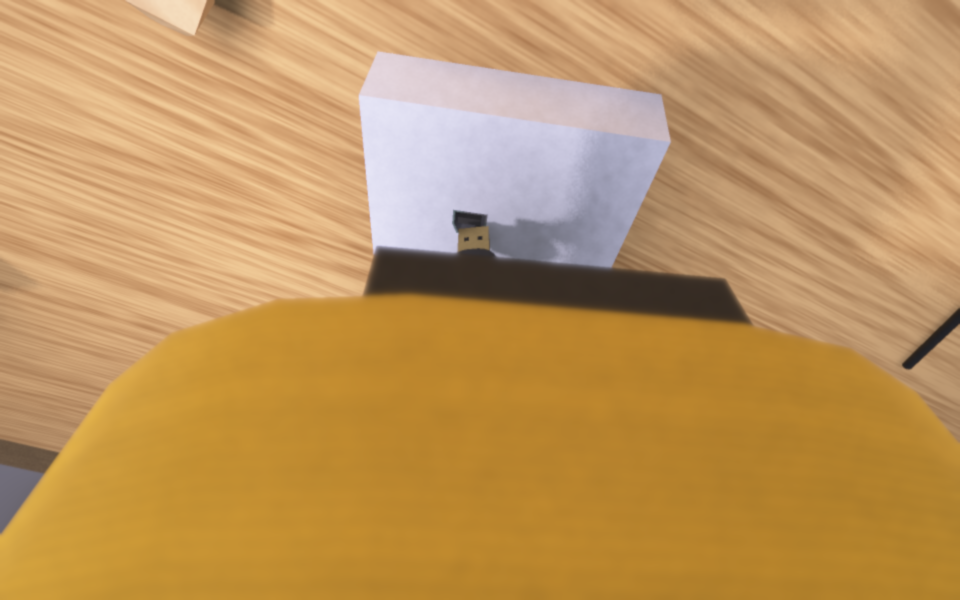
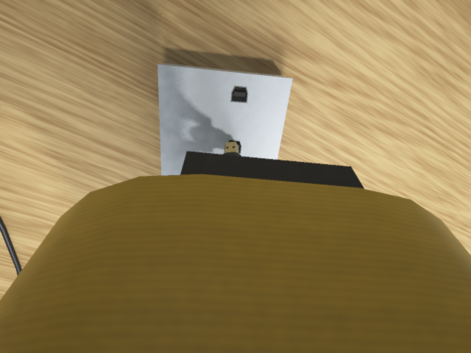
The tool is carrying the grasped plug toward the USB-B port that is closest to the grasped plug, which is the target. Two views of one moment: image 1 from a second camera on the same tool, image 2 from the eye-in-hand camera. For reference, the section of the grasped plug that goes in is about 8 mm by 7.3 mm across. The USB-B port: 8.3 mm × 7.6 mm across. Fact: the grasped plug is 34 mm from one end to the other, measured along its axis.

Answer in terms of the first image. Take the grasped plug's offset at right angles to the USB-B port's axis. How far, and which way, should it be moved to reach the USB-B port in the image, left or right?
2 mm left
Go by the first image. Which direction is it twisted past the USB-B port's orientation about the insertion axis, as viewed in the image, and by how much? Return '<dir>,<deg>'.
counterclockwise,12
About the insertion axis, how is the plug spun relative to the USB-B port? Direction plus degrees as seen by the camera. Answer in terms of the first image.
CCW 12°
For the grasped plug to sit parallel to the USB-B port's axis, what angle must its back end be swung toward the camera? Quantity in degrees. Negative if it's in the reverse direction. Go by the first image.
-14
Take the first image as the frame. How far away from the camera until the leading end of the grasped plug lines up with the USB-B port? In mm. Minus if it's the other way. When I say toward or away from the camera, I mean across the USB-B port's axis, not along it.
-1
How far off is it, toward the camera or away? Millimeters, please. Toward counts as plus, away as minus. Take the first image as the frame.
-1 mm
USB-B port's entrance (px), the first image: (469, 223)
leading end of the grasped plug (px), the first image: (474, 238)
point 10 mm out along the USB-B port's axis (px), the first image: (464, 250)
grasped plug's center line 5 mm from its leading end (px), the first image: (474, 248)
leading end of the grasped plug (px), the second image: (231, 147)
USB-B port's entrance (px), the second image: (234, 146)
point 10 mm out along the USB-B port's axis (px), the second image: (235, 153)
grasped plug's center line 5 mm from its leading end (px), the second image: (231, 152)
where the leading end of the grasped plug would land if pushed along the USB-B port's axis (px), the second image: (230, 144)
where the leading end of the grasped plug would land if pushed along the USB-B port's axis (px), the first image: (476, 227)
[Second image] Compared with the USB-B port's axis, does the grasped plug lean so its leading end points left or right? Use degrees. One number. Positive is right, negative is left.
9
